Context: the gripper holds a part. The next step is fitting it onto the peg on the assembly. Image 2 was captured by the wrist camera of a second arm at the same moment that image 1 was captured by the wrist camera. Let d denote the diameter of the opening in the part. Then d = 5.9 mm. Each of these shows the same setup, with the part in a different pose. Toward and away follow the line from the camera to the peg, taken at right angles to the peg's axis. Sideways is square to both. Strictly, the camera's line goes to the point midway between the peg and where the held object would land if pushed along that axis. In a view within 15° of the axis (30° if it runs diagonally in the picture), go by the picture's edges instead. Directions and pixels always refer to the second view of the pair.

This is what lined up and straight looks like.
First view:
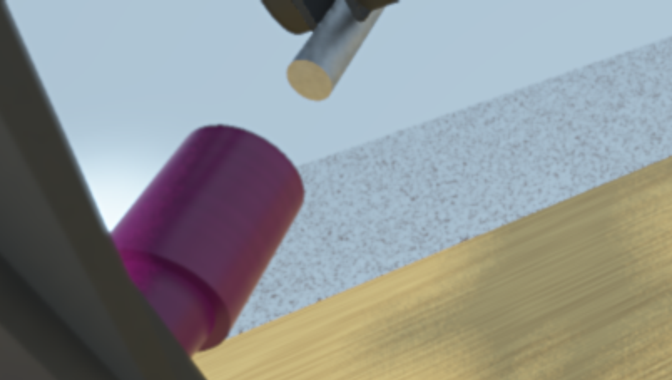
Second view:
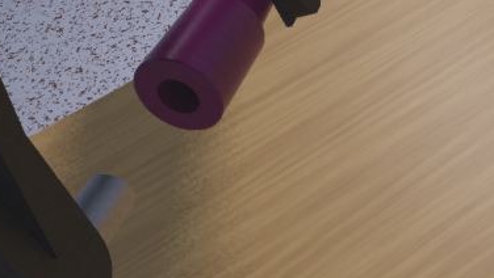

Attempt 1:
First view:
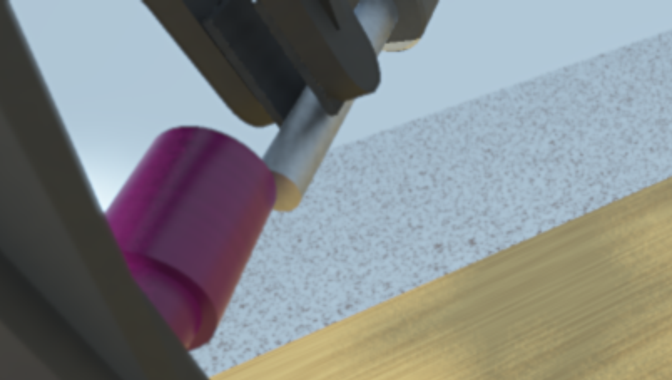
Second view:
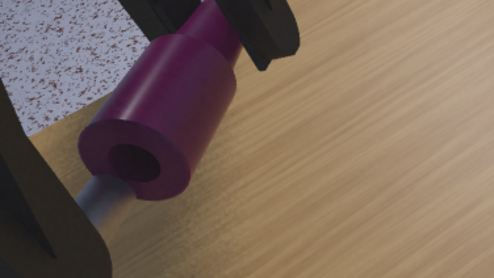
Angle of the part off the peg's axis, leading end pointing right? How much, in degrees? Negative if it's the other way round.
1
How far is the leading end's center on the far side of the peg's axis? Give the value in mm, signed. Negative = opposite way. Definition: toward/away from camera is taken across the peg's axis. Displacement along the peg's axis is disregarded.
-6.0
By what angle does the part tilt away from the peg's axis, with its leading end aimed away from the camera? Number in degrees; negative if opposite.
-3
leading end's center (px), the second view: (134, 163)

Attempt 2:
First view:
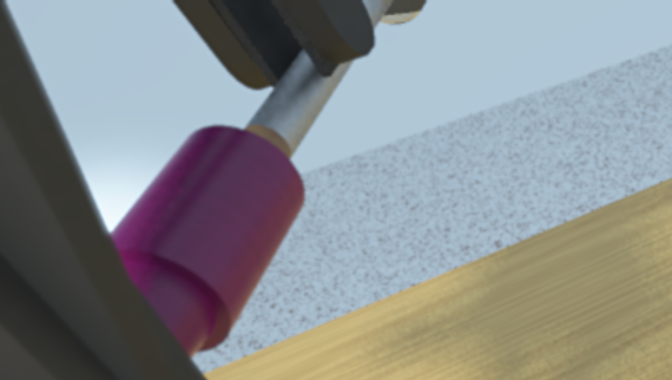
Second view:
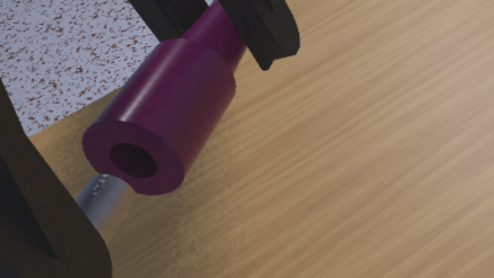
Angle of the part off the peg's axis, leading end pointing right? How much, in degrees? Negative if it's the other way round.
0
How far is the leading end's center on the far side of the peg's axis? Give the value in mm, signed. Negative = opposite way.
0.0
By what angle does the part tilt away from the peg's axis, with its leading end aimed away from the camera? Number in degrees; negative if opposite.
0
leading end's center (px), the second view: (133, 160)

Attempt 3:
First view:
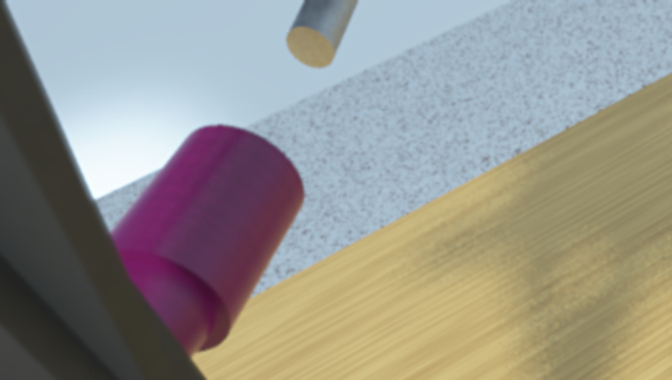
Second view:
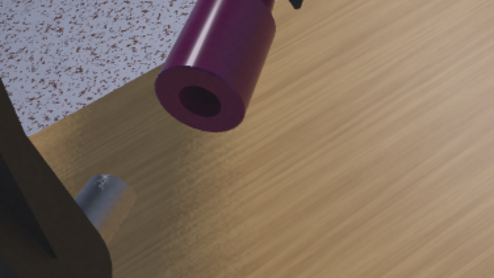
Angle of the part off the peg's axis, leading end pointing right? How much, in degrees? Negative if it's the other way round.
5
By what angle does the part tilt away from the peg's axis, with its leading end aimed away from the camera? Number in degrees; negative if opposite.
3
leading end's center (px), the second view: (200, 101)
